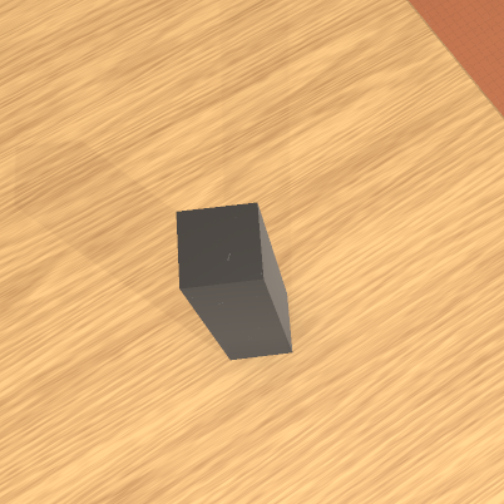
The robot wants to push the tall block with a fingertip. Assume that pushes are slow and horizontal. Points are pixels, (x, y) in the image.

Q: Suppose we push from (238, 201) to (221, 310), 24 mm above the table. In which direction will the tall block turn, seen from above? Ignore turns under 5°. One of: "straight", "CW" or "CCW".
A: CCW
